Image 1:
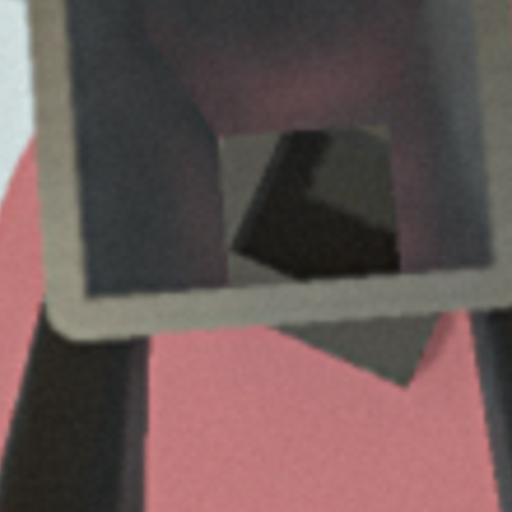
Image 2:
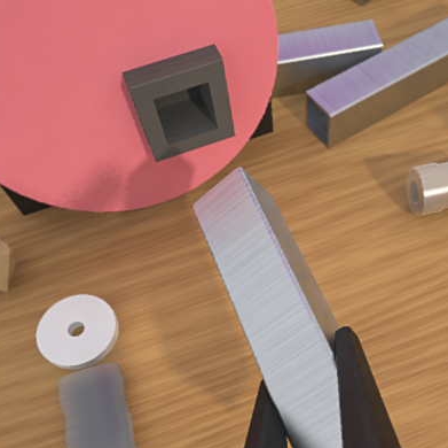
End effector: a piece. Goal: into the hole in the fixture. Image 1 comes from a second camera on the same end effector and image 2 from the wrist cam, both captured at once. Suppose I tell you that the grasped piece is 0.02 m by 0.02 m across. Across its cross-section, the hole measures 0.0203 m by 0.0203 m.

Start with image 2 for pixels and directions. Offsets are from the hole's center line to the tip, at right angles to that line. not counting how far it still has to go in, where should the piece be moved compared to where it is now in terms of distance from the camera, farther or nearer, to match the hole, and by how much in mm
farther, 5.5 mm

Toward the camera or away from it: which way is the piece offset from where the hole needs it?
Toward

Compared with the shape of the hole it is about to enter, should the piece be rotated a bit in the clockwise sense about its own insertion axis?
Yes

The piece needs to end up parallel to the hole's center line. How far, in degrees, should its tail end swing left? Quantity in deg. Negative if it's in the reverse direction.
-0.6

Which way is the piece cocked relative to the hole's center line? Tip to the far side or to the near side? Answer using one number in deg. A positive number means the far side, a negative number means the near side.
1.9

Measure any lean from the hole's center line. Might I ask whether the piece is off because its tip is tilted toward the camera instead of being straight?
No

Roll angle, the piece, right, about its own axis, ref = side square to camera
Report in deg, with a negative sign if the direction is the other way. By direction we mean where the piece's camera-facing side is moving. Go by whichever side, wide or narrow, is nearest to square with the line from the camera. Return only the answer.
-19.3
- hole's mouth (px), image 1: (337, 208)
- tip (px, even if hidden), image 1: (309, 215)
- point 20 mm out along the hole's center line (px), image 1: (337, 193)
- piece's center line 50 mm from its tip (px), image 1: (300, 182)
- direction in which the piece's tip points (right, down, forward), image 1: [0.05, 0.10, 0.99]
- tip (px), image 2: (233, 201)
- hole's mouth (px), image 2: (187, 114)
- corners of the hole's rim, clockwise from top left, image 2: (153, 99), (208, 81), (218, 128), (167, 145)
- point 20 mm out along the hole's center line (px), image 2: (205, 152)
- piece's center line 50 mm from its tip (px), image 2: (292, 329)
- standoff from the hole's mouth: 49.3 mm
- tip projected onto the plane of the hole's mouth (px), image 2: (185, 101)
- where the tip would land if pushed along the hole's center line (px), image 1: (316, 249)

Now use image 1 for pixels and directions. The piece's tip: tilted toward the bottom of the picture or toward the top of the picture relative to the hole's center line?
up

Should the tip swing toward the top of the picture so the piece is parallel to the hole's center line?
no
